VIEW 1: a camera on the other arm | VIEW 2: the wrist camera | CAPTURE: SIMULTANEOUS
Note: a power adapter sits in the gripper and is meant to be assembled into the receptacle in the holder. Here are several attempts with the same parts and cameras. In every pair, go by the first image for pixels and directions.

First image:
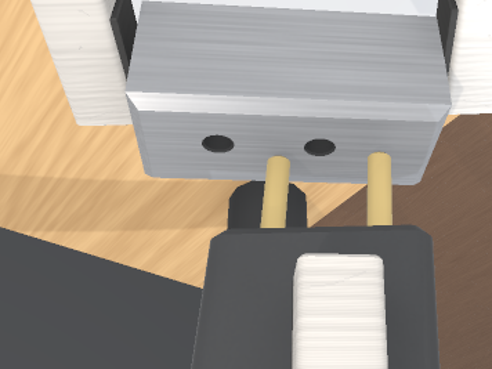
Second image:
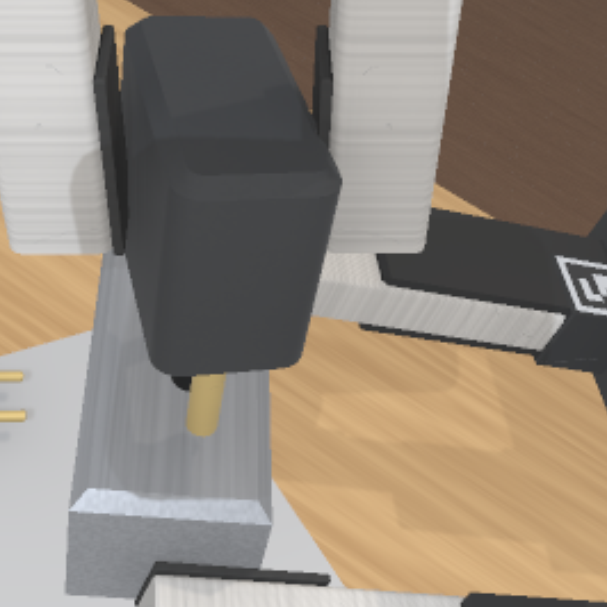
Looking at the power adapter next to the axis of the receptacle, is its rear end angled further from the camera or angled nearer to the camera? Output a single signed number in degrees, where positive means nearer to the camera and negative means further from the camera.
0
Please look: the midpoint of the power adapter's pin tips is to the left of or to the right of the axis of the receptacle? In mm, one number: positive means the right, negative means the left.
11.1
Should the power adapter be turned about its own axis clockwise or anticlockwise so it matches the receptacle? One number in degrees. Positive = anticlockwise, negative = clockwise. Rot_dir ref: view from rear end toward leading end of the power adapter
-13
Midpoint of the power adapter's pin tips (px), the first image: (328, 158)
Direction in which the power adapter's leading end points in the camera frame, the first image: [0.04, -0.82, 0.57]

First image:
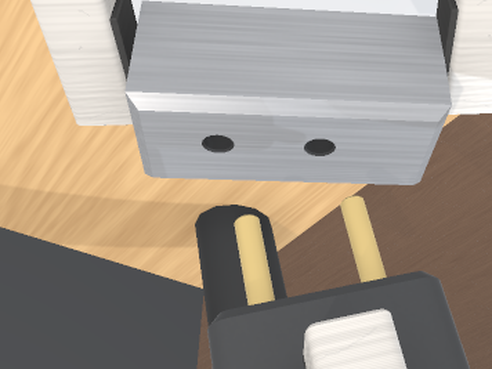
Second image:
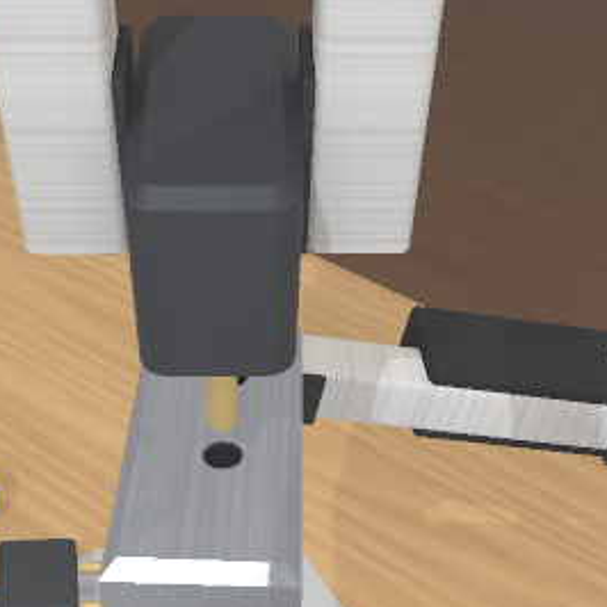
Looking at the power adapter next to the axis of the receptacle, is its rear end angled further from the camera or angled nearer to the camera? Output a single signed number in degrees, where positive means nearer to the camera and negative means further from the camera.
0
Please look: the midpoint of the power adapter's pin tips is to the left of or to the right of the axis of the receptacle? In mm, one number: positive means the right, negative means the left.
5.7
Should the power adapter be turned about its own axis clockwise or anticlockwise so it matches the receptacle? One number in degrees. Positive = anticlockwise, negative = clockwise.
-3
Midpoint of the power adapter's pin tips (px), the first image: (299, 209)
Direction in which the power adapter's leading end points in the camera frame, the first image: [-0.23, -0.82, 0.53]

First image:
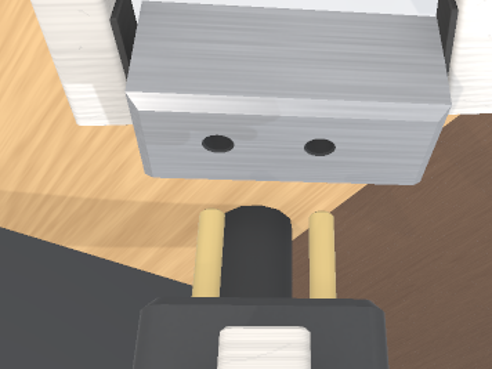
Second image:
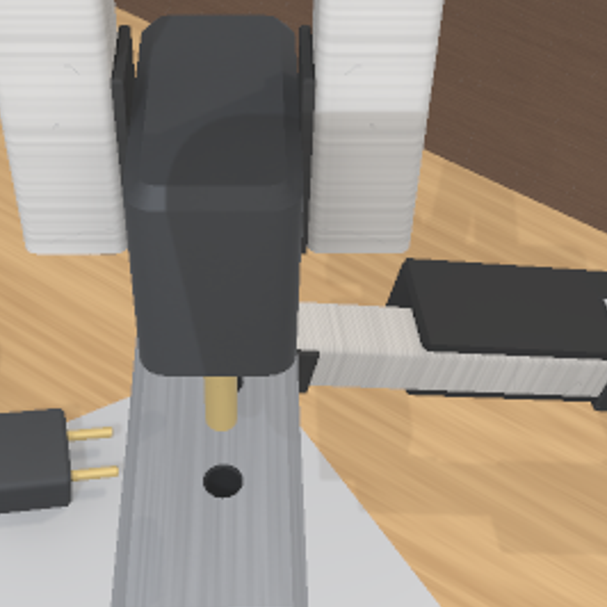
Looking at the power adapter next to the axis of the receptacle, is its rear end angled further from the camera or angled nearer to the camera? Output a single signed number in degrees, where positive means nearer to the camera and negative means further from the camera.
0
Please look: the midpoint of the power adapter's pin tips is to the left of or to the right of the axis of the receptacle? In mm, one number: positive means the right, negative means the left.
0.0
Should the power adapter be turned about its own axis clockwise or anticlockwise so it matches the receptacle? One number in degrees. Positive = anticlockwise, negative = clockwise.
0
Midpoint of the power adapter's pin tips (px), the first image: (267, 213)
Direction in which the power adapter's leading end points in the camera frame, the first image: [-0.03, -0.82, 0.56]

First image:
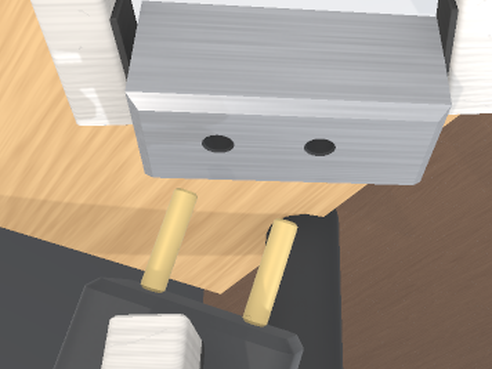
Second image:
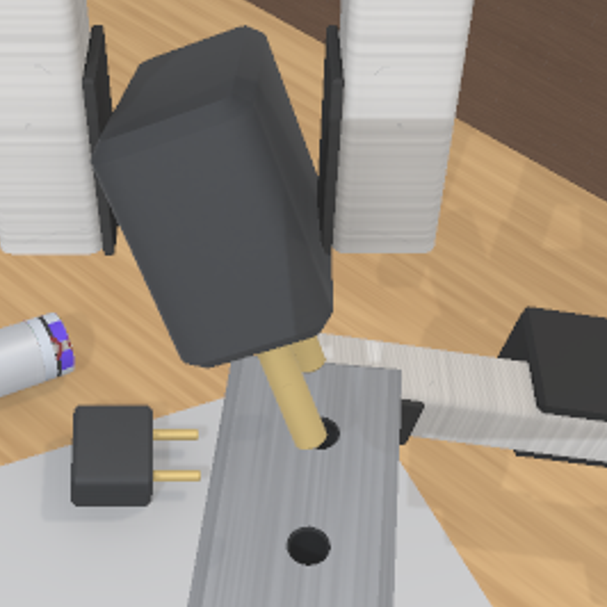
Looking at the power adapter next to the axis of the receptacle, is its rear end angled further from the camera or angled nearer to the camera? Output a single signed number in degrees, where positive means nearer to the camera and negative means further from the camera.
-24
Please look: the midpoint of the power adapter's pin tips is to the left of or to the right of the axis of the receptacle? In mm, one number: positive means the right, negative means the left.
-5.5
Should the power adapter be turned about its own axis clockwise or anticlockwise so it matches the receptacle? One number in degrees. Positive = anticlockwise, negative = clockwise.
-7
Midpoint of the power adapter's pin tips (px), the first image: (236, 205)
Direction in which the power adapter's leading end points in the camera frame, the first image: [0.29, -0.93, 0.21]

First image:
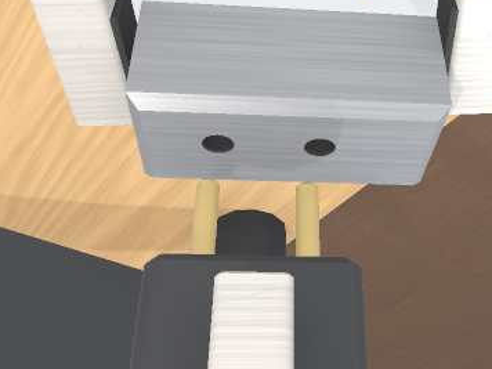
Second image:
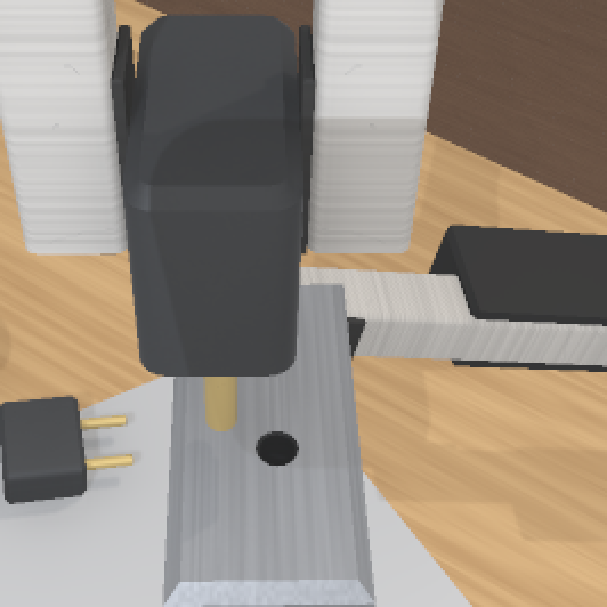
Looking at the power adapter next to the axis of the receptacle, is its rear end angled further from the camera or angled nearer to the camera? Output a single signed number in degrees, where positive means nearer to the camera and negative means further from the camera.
0
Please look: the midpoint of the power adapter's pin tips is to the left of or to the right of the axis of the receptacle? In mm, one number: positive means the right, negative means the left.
-1.8
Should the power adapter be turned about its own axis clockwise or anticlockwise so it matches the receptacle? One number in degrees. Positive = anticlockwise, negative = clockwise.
0
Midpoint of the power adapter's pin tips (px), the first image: (258, 184)
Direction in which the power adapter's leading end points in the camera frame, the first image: [-0.03, -0.82, 0.56]

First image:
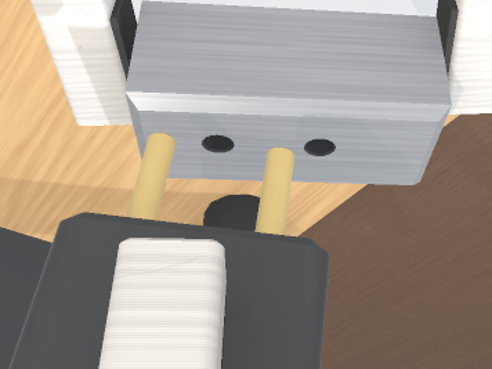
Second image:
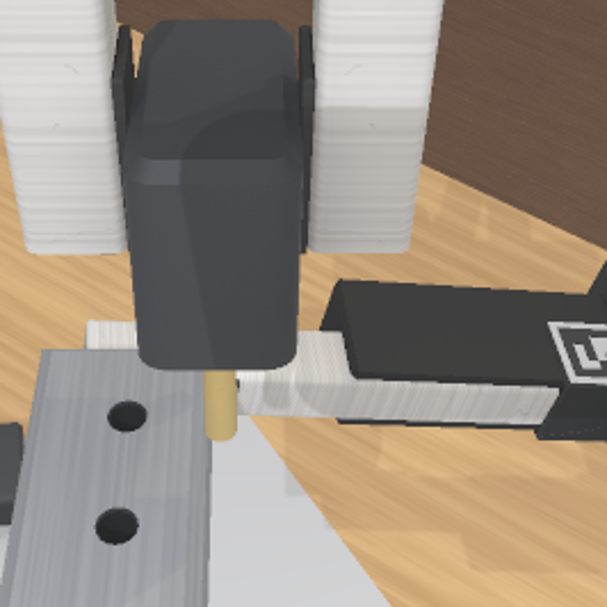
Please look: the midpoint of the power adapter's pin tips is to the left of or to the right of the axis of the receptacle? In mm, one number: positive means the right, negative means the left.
-8.0
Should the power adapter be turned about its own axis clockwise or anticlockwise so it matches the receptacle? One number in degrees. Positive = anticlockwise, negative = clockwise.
0
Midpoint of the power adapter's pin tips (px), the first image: (222, 145)
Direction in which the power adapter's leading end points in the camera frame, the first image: [0.08, -0.82, 0.57]
